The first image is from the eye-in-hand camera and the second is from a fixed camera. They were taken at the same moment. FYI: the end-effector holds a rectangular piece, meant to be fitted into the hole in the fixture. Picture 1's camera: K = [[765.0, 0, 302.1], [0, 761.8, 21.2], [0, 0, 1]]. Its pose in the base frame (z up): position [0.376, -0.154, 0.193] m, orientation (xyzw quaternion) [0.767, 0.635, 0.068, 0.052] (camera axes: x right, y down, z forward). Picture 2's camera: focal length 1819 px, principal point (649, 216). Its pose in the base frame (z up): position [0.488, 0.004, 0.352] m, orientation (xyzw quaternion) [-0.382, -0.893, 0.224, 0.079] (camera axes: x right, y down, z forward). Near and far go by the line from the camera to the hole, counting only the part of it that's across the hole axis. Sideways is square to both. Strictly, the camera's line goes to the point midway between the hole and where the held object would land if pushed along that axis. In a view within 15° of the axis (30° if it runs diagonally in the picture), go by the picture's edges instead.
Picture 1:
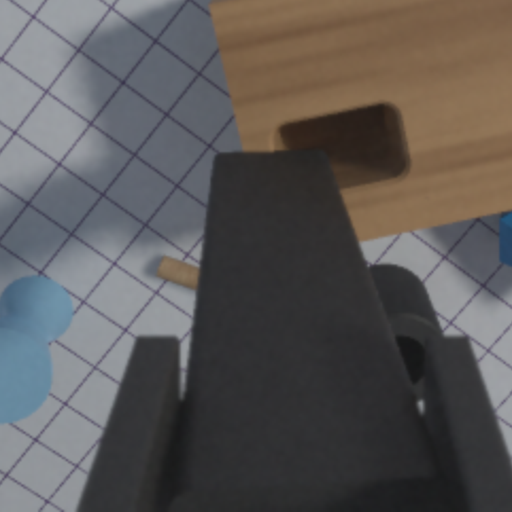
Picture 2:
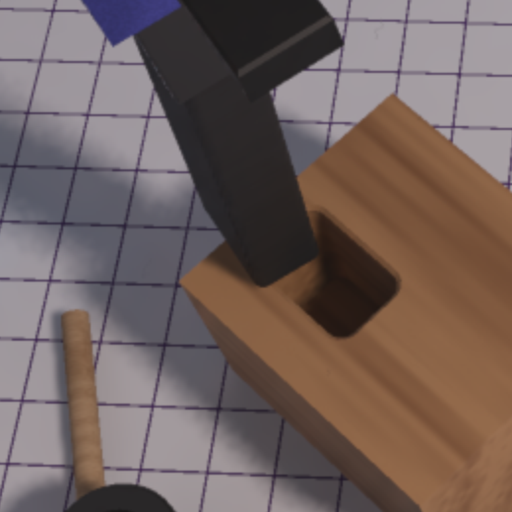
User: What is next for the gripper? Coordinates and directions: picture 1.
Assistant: Swing the rectangular piece's rear end 3 deg left and 2 deg to the far side, pivoting on its leading end. Roll it 12 deg counterclockwise, as seen from its rear end. Move the rectangular piece 14.7 mm right and 3.9 mm to the near side. Then push it straight in.
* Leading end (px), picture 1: (270, 183)
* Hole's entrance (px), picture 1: (340, 152)
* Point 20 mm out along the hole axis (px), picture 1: (349, 190)
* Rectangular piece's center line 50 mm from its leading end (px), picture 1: (283, 303)
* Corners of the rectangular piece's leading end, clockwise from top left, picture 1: (212, 152), (328, 149), (327, 213), (213, 217)
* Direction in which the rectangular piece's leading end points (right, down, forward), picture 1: [-0.08, -0.12, 0.99]
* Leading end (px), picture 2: (260, 227)
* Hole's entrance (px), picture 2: (325, 271)
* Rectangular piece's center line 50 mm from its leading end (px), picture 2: (211, 91)
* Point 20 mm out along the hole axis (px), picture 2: (304, 222)
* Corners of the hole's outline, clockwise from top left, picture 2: (247, 258), (311, 201), (404, 283), (340, 343)
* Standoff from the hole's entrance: 2.2 mm
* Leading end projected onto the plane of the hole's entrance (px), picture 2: (263, 232)
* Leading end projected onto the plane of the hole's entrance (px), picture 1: (270, 179)
